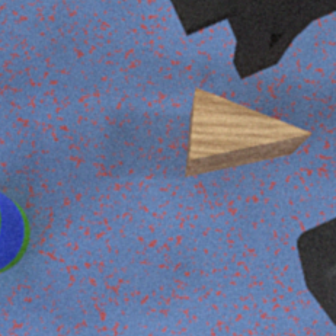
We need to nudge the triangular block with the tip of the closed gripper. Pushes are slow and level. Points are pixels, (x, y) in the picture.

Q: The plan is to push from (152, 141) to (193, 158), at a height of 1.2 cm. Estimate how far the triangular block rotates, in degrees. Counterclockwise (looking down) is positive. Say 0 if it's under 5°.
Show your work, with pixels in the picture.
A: In the picture, it goes mostly right.
The center of mass is at (226, 138). Projected to the push's height, it's at (224, 143).
The push's line passes below the center of mass.
Pushing right, below the center of mass, turns it counterclockwise.
Answer: 20
